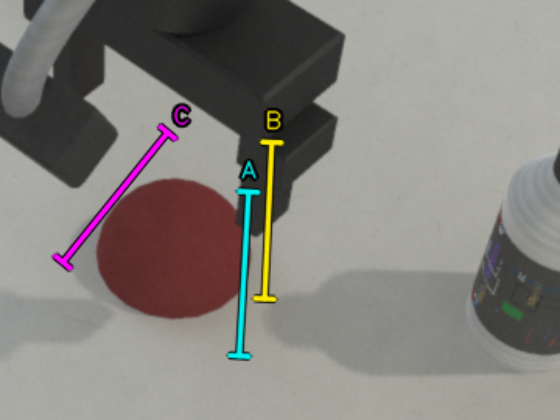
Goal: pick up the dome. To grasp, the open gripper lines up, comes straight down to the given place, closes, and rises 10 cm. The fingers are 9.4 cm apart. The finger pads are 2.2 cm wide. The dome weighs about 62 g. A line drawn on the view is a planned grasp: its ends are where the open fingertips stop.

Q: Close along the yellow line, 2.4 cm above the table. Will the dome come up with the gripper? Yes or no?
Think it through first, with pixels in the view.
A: Open fingertips: (264, 298) and (271, 142)
Way in: clear.
Between the pads: nothing. They close 0.3 cm to the side of it.
Answer: No
